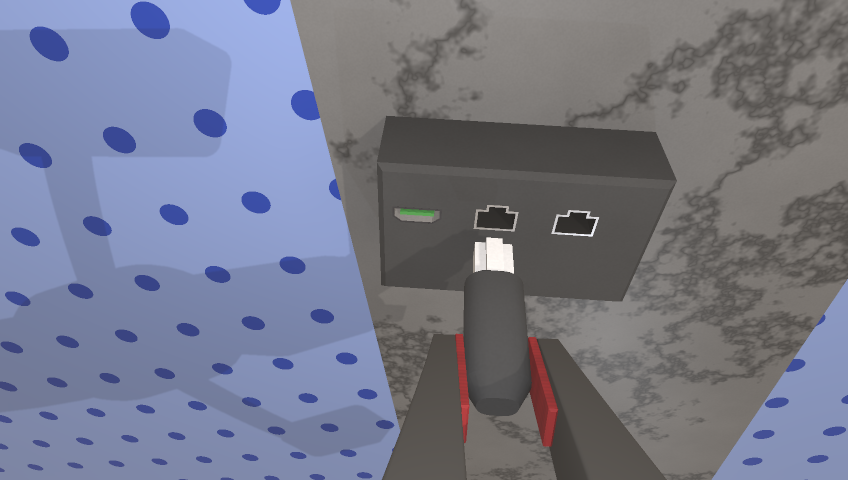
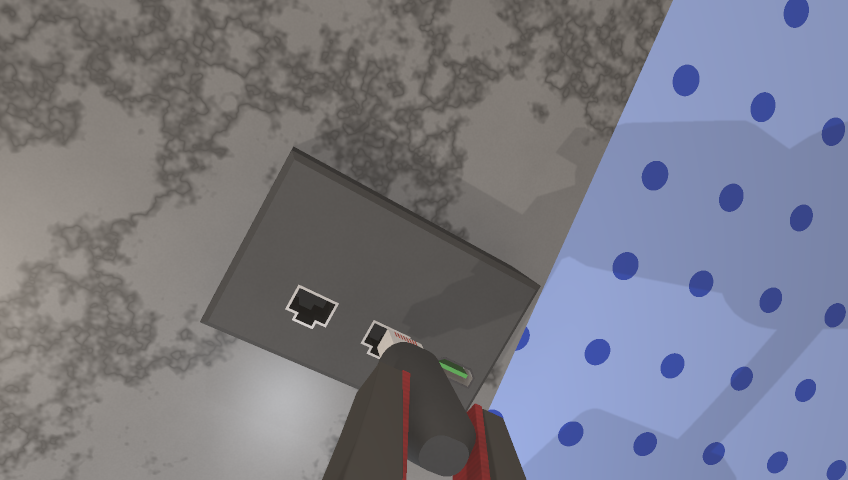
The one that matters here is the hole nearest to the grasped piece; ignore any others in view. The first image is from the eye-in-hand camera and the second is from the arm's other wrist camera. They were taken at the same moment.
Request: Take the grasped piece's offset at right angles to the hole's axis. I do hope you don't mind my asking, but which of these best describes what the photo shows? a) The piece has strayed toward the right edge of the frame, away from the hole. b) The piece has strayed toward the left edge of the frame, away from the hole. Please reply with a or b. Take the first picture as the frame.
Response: b

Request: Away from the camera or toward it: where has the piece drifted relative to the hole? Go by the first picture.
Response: Away from it

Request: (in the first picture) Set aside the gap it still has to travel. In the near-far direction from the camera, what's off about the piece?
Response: It's too far from the camera.
